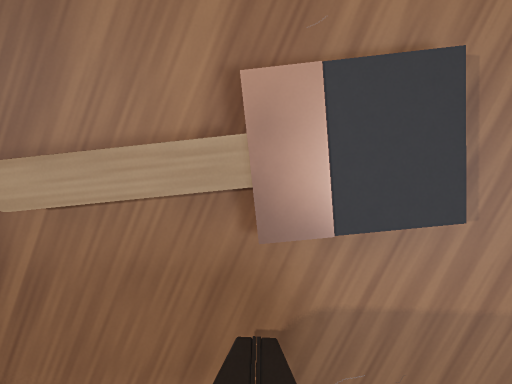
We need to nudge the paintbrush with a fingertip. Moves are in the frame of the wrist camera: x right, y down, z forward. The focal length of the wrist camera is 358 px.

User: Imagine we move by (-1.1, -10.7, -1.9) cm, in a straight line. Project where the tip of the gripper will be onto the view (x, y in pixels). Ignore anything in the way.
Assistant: (222, 39)

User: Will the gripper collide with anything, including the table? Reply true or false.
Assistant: true
